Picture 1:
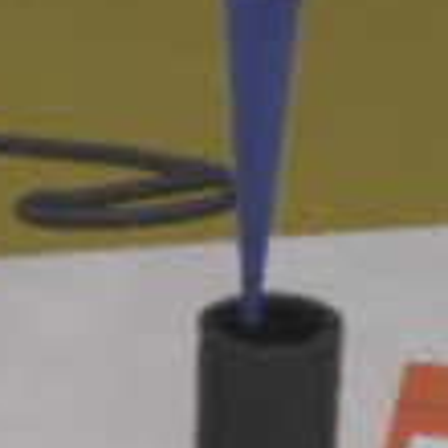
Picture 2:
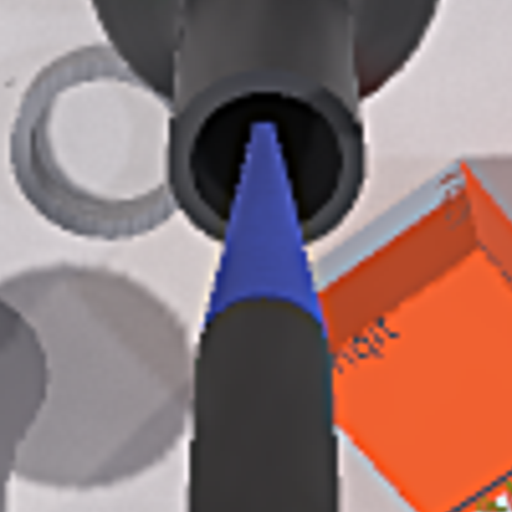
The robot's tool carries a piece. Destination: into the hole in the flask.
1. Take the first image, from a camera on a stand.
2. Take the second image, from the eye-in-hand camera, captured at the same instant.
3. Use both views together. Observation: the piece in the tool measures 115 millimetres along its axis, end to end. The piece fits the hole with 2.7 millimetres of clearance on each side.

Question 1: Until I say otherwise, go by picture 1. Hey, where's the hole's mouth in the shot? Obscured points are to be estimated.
[270, 322]
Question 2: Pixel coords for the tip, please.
[250, 321]
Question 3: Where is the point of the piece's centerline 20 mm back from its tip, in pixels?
[255, 196]
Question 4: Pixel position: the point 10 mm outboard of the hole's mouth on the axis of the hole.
[273, 261]
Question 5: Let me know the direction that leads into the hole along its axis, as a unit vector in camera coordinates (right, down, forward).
[0.04, 0.84, 0.54]
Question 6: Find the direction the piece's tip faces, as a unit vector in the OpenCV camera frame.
[0.04, 0.84, 0.54]
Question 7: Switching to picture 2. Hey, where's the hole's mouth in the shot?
[266, 163]
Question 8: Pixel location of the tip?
[263, 131]
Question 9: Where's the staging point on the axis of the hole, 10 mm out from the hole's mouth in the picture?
[266, 197]
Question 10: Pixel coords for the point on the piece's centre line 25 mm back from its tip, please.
[263, 221]
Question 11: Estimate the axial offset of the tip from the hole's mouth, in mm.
1.6 mm
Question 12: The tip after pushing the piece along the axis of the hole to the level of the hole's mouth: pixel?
[263, 126]
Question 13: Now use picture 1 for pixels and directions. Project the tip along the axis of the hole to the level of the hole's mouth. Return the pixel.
[250, 331]
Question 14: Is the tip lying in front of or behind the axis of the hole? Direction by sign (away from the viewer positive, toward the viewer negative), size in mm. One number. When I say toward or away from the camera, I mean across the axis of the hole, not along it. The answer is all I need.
-3.2
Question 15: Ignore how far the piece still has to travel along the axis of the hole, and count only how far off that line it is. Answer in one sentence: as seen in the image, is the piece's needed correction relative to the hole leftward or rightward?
Its needed correction is rightward.
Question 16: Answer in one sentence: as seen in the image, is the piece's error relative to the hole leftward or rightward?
Its error is leftward.
